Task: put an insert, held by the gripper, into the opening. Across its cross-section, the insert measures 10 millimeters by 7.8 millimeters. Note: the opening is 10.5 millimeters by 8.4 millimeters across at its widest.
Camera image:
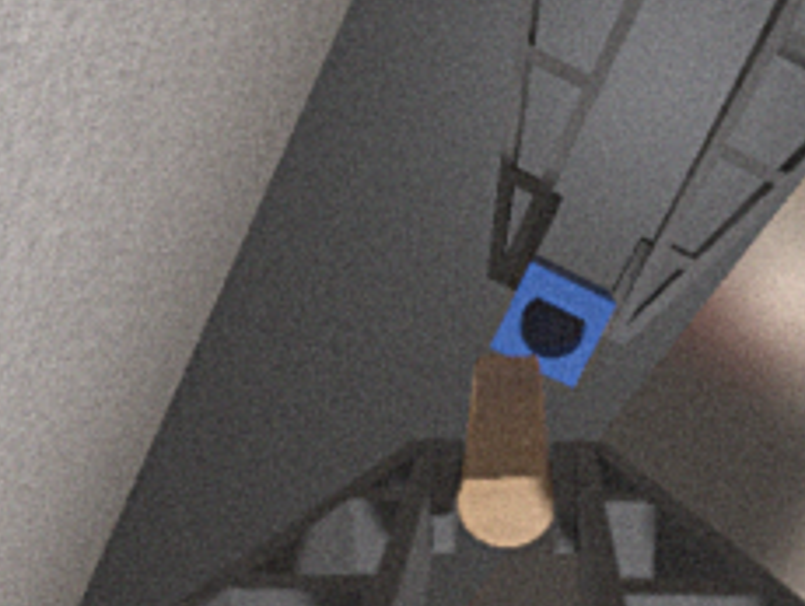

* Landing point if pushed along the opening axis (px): (511, 363)

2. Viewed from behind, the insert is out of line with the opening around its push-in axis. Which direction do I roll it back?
Clockwise

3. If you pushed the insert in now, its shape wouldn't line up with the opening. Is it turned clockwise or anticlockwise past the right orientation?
It's turned anticlockwise past it.

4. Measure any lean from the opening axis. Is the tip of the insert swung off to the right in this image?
No.

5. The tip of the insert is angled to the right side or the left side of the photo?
It is angled to the left side.

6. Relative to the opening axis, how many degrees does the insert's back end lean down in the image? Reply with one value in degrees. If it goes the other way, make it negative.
8

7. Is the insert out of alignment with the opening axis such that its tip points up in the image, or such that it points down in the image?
Up
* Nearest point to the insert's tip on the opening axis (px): (551, 333)

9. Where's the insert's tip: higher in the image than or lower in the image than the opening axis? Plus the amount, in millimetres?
Lower, 6.1 mm

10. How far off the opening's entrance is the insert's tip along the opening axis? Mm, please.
Unclear from nearly end-on: roughly 0 to 12 mm. A look from the side would help.
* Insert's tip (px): (507, 373)
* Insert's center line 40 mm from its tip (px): (506, 487)
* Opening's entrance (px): (552, 325)

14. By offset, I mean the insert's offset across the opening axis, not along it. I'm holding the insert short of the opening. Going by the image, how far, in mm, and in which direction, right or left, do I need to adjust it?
6.4 mm, right

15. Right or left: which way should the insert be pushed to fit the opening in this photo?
It should be pushed to the right.
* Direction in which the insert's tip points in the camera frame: [0.01, -0.34, 0.94]
